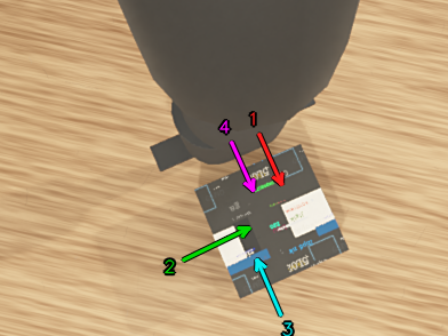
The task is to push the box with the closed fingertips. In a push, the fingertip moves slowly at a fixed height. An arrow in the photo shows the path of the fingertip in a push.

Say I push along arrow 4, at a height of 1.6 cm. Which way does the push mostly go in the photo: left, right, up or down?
down

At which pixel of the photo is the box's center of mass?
[267, 219]

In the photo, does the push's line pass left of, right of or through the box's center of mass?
Through it

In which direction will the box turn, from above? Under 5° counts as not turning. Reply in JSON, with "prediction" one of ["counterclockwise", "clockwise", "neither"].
{"prediction": "neither"}
